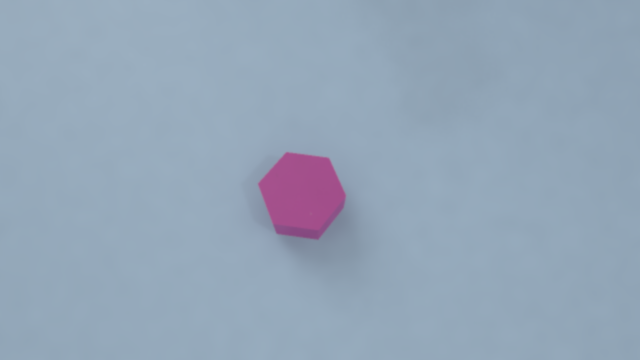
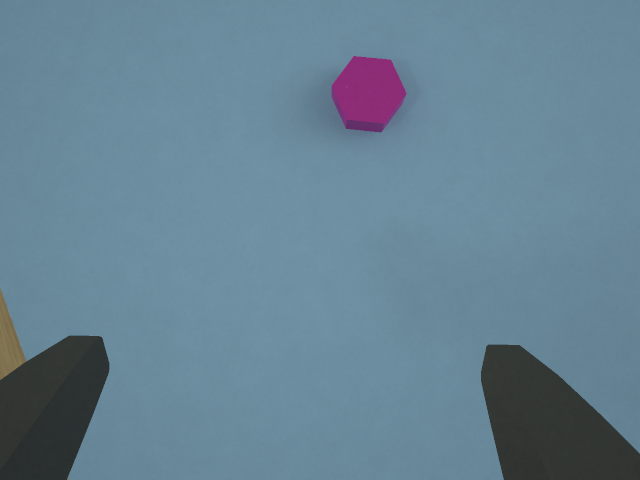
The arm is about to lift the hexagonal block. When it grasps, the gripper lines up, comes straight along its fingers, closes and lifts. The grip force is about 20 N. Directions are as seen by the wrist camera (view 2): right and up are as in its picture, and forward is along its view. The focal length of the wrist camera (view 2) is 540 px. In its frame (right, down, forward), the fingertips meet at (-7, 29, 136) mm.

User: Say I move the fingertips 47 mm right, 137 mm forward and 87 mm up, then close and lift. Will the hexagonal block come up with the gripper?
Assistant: No.

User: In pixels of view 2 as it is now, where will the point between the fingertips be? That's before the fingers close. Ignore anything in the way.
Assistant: (398, 125)

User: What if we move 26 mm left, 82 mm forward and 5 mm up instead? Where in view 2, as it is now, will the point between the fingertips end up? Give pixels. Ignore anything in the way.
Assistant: (239, 299)

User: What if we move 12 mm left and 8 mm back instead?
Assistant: (242, 362)
